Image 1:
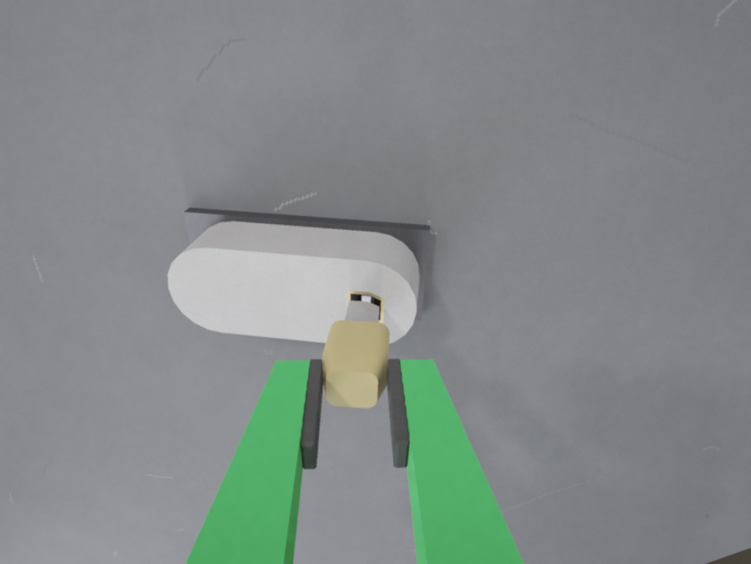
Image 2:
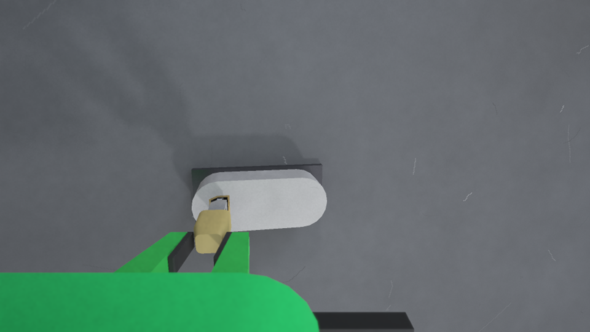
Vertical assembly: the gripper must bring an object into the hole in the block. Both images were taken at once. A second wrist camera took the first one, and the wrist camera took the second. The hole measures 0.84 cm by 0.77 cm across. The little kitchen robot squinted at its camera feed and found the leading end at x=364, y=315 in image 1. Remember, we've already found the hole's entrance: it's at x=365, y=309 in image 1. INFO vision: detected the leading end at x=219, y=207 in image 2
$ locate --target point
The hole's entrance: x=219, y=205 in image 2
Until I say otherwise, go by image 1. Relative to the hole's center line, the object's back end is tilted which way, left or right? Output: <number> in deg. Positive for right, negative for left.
2
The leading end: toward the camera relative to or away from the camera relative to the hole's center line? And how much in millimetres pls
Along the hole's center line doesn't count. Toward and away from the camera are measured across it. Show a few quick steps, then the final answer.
Image 1: leading end at x=364, y=315, hole at x=365, y=309
Image 2: leading end at x=219, y=207, hole at x=219, y=205
Let g be the gap along the axis, d the offset away from image 1's camera, and s the offset to the right in image 1
s ≈ 0.1 mm
In image 1 it looks 1.7 mm out along the axis: 0.56 g + 0.83 d = 1.7
In image 2 it looks 0.8 mm out along the axis: 0.36 g - 0.93 d + 0.03 s = 0.8
Solving: g = 2.7 mm, d = 0.2 mm
=> 0.2 mm away
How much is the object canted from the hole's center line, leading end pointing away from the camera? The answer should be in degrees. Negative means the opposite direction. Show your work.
Leading end at x=364, y=315
20 mm back along its center line: x=356, y=362
If it were straight, that would be at x=349, y=369
The difference has a component of 8.3 px toward the camera
At about 3.7 px/mm, that's 8.3 / 3.7 = 2.2 mm
Its back end leans asin(2.2 / 20) = 6° that way, so its leading end points away from the camera
=> 6
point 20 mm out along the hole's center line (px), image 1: x=352, y=360
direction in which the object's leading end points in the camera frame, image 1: [0.06, -0.41, 0.91]
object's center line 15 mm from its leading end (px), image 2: x=214, y=224
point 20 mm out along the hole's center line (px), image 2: x=216, y=223
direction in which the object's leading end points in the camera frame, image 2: [-0.10, -0.34, 0.94]
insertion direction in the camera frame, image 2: [-0.16, -0.24, 0.96]
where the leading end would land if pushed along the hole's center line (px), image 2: x=219, y=205
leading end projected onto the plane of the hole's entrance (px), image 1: x=365, y=309
